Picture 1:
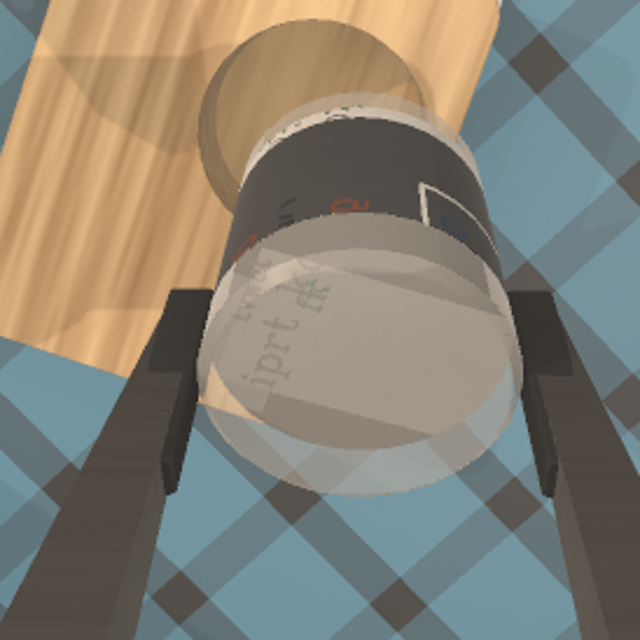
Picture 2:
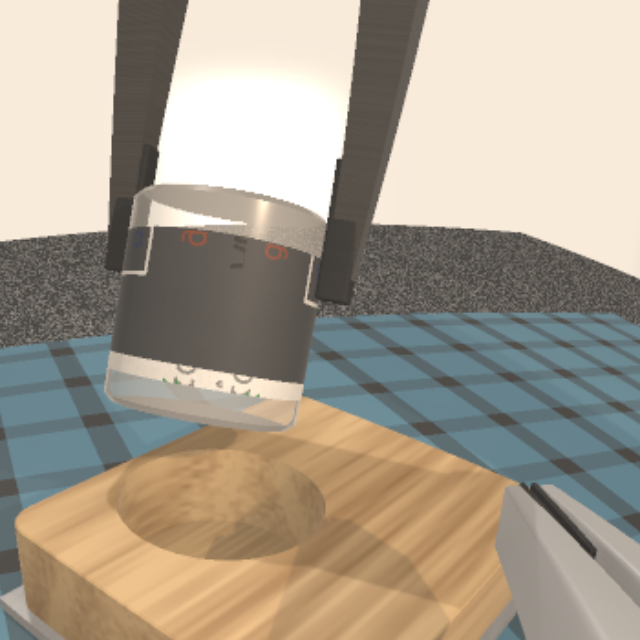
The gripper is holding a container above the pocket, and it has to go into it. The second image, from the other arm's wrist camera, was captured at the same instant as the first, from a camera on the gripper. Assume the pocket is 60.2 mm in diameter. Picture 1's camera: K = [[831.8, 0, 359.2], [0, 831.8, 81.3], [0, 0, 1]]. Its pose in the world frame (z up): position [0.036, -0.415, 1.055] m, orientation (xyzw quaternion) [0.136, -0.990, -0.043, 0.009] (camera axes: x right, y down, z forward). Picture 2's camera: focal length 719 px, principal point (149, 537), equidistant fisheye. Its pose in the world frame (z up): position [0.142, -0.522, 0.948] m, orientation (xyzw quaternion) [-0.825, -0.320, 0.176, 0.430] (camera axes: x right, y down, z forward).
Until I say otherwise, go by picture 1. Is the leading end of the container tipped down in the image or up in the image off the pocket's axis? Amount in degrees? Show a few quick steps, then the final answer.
Leading end at (361, 195)
50 mm back along its center line: (360, 345)
If it were straight, that would be at (363, 258)
The difference has a component of 92.8 px down in the image
At about 5.39 px/mm, that's 92.8 / 5.39 = 17.2 mm
Its back end leans asin(17.2 / 50) = 20° that way, so its leading end points up in the image
So: 20° up

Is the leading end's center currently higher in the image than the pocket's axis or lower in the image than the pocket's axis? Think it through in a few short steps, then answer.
Leading end at (361, 195), pocket at (313, 135)
Gap along the axis ≈ 19.7 mm
Pushed straight in, it lands at (360, 178)
Its miss has a component of 43.3 px down in the image
Scale that way ≈ 3.79 px/mm
Offset = 43.3 / 3.79 = 11.4 mm
So: Lower

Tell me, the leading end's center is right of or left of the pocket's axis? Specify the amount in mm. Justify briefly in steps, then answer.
Leading end at (361, 195), pocket at (313, 135)
Gap along the axis ≈ 19.7 mm
Pushed straight in, it lands at (360, 178)
Its miss has a component of 47.2 px right
Scale that way ≈ 3.84 px/mm
Offset = 47.2 / 3.84 = 12.3 mm
So: 12.3 mm right

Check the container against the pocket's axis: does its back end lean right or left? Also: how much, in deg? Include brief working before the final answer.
Leading end at (361, 195)
50 mm back along its center line: (360, 345)
If it were straight, that would be at (363, 258)
The difference has a component of 3.4 px left
At about 5.54 px/mm, that's 3.4 / 5.54 = 0.6 mm
Its back end leans asin(0.6 / 50) = 1° that way, so its leading end points right
So: 1° left
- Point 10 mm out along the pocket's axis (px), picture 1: (311, 141)
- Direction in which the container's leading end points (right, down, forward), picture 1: [0.01, -0.43, 0.90]
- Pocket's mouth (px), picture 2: (221, 497)
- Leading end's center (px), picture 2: (199, 412)
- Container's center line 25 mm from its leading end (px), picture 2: (213, 327)
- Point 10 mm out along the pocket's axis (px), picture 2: (222, 467)
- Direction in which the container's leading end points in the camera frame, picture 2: [-0.15, 0.95, 0.29]
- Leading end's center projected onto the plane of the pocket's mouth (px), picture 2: (197, 471)

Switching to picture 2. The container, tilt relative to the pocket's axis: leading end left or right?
Left
